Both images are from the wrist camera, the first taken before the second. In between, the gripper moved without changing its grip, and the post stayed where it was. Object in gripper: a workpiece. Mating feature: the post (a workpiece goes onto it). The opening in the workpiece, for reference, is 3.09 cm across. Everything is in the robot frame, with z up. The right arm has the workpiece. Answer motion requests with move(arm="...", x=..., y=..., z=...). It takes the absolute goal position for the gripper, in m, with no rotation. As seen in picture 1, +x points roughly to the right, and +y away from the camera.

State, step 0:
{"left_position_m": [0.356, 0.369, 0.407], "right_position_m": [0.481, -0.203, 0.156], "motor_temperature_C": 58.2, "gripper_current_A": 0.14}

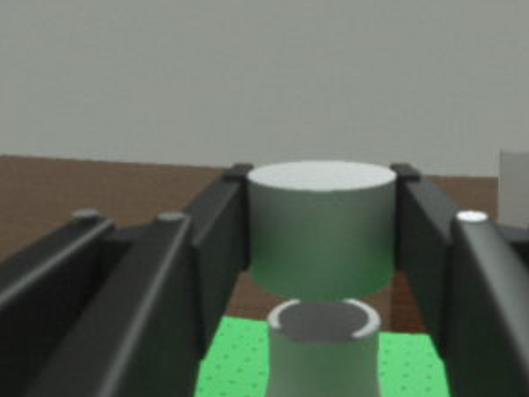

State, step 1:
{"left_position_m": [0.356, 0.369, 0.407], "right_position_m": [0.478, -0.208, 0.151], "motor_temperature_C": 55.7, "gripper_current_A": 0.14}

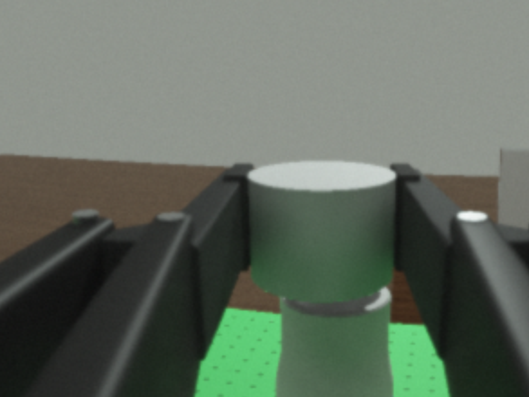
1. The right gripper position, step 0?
[0.481, -0.203, 0.156]
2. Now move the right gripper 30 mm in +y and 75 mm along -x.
move(arm="right", x=0.403, y=-0.178, z=0.151)
